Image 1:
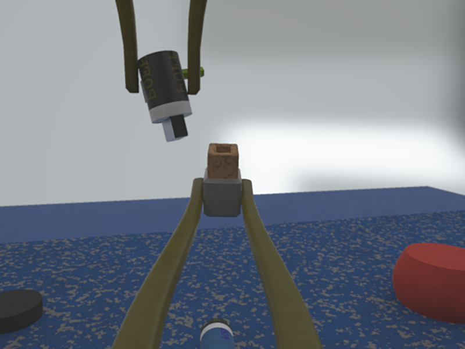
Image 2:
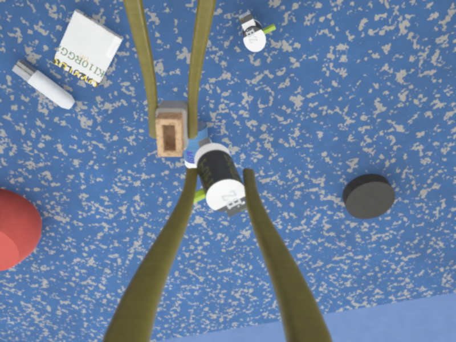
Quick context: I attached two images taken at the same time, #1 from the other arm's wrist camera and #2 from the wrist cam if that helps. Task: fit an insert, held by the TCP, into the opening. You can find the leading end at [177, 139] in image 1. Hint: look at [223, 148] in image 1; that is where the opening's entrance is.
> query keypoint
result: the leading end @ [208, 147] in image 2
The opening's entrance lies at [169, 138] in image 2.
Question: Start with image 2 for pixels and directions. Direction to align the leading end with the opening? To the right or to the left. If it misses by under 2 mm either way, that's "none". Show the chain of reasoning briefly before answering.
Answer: Leading end at [208, 147], opening at [169, 138]
Gap along the axis ≈ 2.5 mm
Pushed straight in, it lands at [208, 145]
Its miss has a component of 40.3 px to the right
Scale that way ≈ 2.07 px/mm
Offset = 40.3 / 2.07 = 19.5 mm
Final answer: Left

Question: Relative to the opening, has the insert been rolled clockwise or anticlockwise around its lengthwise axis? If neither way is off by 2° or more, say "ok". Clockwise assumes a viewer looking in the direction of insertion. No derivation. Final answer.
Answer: Anticlockwise

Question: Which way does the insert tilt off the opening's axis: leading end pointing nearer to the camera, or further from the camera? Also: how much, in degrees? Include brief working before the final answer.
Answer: Leading end at [208, 147]
30 mm back along its center line: [224, 190]
If it were straight, that would be at [206, 177]
The difference has a component of 11.2 px further from the camera
At about 2.08 px/mm, that's 11.2 / 2.08 = 5.4 mm
Its back end leans asin(5.4 / 30) = 10° that way, so its leading end points nearer to the camera
Final answer: 10° nearer

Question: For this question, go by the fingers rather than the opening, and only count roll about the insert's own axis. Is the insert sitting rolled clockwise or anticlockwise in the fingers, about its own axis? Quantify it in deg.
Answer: 23° anticlockwise

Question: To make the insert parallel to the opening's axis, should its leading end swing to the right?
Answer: Yes

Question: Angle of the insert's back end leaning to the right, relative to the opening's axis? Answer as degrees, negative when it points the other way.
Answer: +17
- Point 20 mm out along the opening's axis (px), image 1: [224, 98]
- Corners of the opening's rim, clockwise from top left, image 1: [216, 144], [230, 144], [230, 152], [215, 152]
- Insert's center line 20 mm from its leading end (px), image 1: [165, 91]
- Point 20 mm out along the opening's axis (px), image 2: [163, 156]
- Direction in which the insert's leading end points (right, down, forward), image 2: [-0.26, -0.65, 0.71]
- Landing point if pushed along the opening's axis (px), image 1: [177, 145]

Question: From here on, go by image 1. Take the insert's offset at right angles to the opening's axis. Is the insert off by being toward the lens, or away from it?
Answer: Away from the lens, 4.7 mm.

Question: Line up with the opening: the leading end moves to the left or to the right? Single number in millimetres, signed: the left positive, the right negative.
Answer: -18.9

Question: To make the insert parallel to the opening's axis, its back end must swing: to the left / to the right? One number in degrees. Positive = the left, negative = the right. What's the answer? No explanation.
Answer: -14

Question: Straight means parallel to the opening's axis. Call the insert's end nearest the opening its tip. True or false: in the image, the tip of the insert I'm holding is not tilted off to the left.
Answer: True
